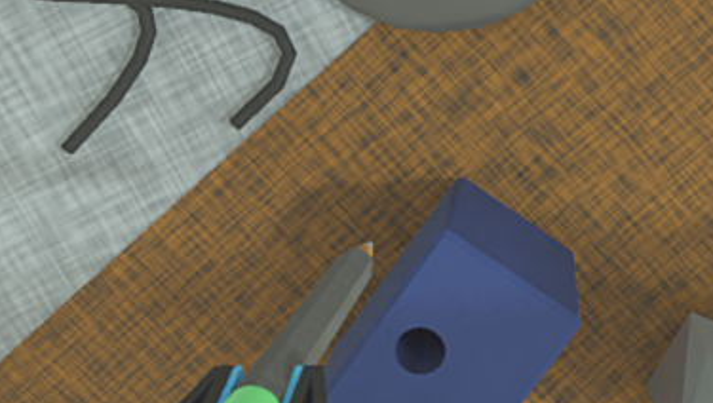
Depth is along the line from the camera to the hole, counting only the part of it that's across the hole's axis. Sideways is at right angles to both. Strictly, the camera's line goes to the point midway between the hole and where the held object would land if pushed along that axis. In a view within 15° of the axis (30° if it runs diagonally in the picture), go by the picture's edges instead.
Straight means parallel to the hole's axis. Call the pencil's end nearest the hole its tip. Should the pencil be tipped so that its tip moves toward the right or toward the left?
Its tip should move toward the left.

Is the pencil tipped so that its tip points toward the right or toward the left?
Its tip points toward the right.

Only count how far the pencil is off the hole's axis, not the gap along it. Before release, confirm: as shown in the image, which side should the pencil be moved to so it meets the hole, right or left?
Right

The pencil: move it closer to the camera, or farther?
Farther

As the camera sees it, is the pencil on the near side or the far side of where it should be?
the near side
